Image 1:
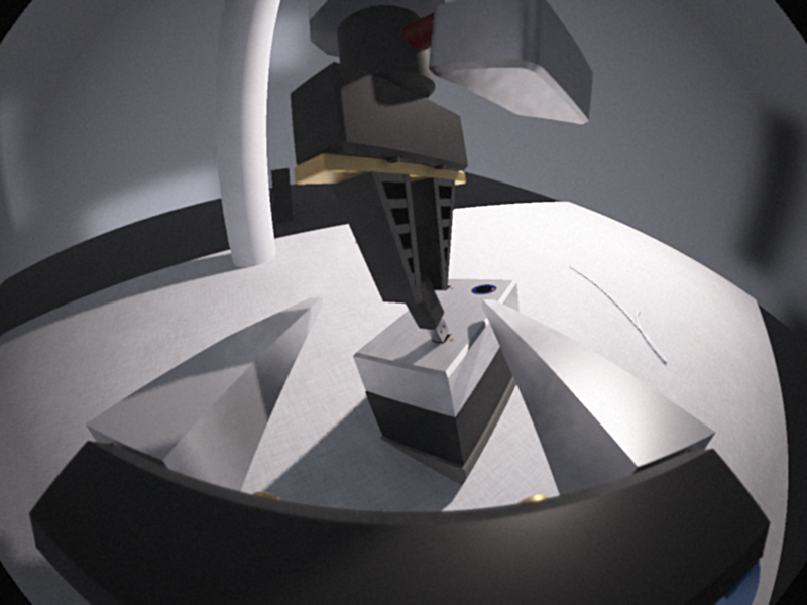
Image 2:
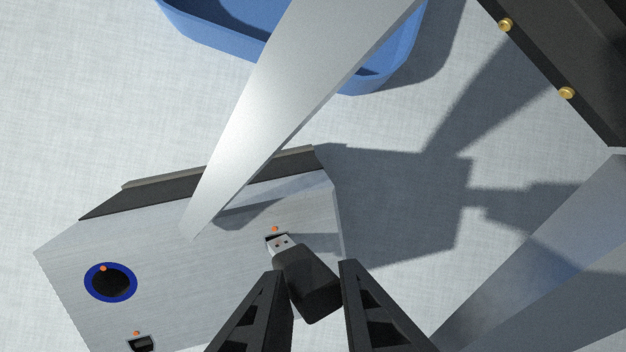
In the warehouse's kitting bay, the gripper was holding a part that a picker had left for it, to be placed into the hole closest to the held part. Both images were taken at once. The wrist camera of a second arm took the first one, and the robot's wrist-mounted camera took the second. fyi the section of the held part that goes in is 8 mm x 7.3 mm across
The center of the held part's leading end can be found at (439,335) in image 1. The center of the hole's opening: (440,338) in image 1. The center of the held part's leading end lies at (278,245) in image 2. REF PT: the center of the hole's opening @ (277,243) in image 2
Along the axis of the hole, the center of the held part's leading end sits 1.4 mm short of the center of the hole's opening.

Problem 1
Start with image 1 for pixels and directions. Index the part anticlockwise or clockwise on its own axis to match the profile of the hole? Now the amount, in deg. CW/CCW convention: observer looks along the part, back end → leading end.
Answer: 0 degrees
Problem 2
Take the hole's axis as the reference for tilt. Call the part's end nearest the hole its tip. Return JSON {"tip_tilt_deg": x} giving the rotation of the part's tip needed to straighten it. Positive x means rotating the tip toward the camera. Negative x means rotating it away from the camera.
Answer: {"tip_tilt_deg": 16}
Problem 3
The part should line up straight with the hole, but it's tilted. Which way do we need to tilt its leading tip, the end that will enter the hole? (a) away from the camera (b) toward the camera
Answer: b
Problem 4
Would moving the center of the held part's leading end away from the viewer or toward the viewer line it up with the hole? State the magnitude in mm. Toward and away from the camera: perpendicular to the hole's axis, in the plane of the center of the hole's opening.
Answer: toward, 0.1 mm
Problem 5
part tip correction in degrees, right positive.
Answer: -11
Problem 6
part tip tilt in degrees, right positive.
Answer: 11
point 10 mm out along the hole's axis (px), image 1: (437,320)
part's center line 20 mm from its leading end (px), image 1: (425,308)
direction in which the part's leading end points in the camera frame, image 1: [0.40, 0.71, 0.58]
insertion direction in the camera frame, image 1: [0.22, 0.90, 0.37]
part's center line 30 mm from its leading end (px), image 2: (315,290)
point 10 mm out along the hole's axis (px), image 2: (278,258)
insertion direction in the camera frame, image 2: [-0.15, -0.29, 0.94]
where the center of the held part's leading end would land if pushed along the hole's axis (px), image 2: (278,243)
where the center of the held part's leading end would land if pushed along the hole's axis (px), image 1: (440,338)
